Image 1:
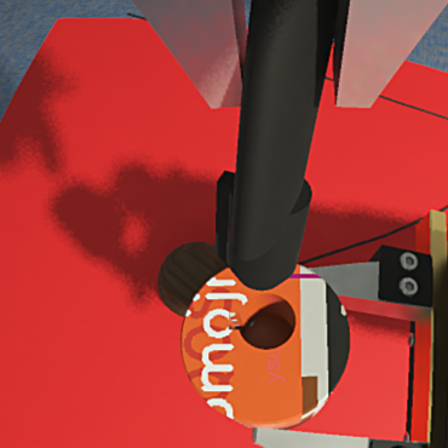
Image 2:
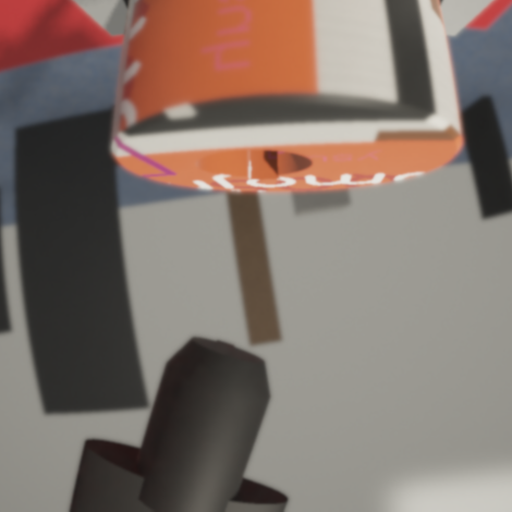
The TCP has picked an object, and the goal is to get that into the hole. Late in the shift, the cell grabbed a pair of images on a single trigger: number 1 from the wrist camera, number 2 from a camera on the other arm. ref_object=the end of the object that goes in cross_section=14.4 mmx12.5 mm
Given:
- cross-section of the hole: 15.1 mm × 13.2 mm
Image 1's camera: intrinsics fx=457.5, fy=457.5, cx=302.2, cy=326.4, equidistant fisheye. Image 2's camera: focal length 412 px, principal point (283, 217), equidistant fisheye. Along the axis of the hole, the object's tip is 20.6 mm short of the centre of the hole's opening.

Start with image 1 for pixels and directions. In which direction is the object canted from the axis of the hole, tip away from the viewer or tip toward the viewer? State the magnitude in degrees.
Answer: Toward, 17°

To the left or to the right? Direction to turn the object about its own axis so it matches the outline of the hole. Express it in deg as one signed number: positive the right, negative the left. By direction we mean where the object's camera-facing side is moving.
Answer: 16

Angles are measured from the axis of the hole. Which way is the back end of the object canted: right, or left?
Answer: It's canted right.

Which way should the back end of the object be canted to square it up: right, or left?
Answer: It should be canted left.

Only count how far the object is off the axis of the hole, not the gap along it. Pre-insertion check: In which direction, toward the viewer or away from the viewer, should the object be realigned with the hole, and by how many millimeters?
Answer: Toward the viewer, 3.3 mm

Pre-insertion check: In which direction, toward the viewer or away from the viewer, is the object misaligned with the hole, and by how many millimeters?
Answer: Away from the viewer, 3.3 mm
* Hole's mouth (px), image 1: (266, 321)
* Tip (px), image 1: (260, 272)
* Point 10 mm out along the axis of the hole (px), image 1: (264, 307)
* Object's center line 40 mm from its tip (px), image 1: (290, 65)
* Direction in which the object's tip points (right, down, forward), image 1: [-0.15, 0.55, 0.82]
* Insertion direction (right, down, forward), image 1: [-0.02, 0.27, 0.96]
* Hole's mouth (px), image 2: (254, 164)
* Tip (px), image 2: (228, 349)
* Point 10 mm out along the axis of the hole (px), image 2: (255, 254)
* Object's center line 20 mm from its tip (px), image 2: (180, 497)
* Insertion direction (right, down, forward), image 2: [-0.02, -0.99, 0.10]
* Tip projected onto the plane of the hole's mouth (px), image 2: (225, 166)
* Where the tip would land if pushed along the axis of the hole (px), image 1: (266, 306)

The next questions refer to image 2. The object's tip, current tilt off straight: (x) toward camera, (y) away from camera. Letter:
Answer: y
